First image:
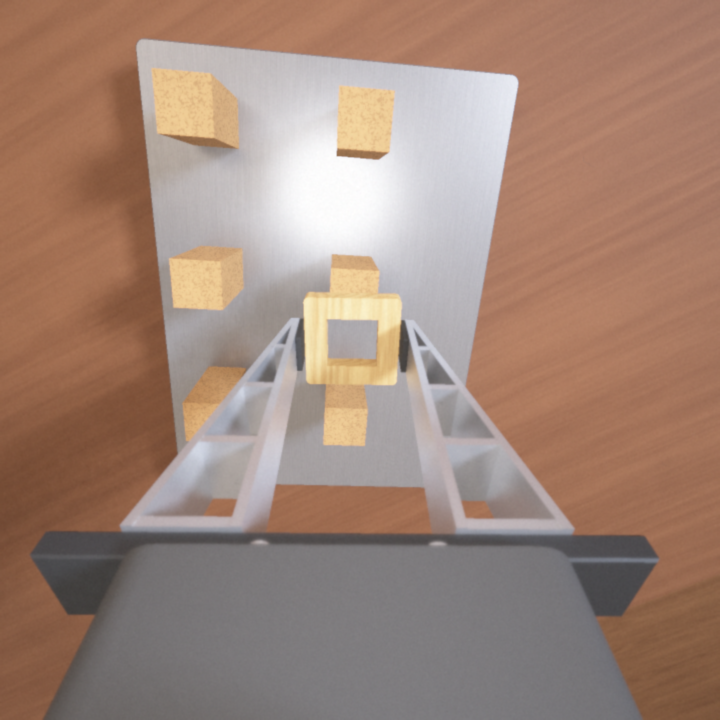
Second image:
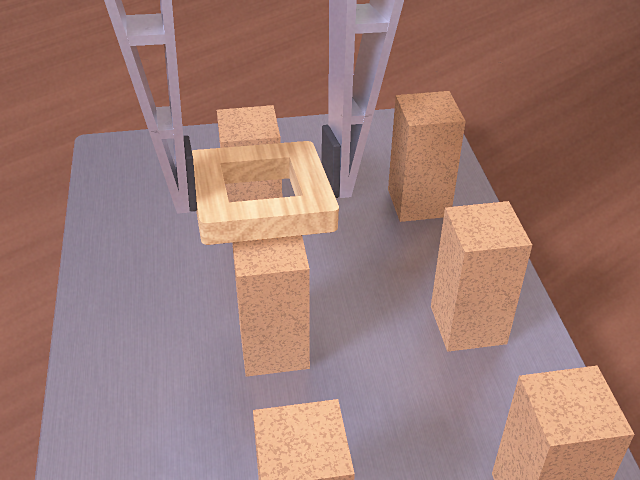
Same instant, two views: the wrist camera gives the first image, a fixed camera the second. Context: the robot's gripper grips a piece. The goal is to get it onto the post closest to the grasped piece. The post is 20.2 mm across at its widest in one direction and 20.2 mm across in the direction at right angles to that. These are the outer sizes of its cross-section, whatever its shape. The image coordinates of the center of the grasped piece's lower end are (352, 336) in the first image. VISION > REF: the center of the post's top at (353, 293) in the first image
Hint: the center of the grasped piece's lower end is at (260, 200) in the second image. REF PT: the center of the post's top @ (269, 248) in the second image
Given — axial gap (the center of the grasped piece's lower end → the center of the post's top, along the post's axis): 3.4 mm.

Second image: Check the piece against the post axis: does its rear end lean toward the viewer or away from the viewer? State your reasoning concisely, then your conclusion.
Leading end at (260, 200)
10 mm back along its center line: (260, 172)
If it were straight, that would be at (259, 173)
The difference has a component of 1.6 px away from the viewer
At about 2.07 px/mm, that's 1.6 / 2.07 = 0.8 mm
Its rear end leans asin(0.8 / 10) = 5° that way, so its leading end points toward the viewer
=> Away
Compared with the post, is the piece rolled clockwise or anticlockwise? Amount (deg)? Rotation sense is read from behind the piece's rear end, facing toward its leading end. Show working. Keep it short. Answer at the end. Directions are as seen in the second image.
Across its leading end, its midline runs from (195, 206) to (324, 194)
Matched to the post, that would run from (195, 204) to (325, 196)
So it's rolled about 3° anticlockwise
=> Anticlockwise, 3 deg
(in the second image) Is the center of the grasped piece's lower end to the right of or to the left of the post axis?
Left
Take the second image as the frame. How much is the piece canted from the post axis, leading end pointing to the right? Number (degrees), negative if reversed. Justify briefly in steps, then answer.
Leading end at (260, 200)
10 mm back along its center line: (260, 172)
If it were straight, that would be at (259, 173)
The difference has a component of 1.1 px to the right
At about 3.44 px/mm, that's 1.1 / 3.44 = 0.3 mm
Its rear end leans asin(0.3 / 10) = 2° that way, so its leading end points to the left
=> -2
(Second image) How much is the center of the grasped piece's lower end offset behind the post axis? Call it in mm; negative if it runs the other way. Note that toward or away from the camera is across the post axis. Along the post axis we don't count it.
17.9
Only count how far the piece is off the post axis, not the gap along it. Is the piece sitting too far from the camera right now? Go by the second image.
Yes
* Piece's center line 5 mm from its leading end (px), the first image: (352, 340)
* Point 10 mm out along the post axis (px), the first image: (354, 299)
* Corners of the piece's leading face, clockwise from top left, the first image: (305, 291), (400, 293), (394, 376), (308, 375)
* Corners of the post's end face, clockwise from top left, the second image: (231, 229), (299, 222), (309, 269), (236, 276)
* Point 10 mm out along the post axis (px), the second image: (267, 221)
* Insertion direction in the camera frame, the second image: [-0.01, 0.74, 0.67]
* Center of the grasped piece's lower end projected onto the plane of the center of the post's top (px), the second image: (261, 209)
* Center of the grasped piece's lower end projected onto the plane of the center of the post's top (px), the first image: (351, 333)
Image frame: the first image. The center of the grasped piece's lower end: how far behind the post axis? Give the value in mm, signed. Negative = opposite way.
17.6
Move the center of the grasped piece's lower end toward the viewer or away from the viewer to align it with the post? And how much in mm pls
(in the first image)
Toward, 17.6 mm
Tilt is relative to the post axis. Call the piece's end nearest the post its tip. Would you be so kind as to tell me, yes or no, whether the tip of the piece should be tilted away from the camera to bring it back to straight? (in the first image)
Yes
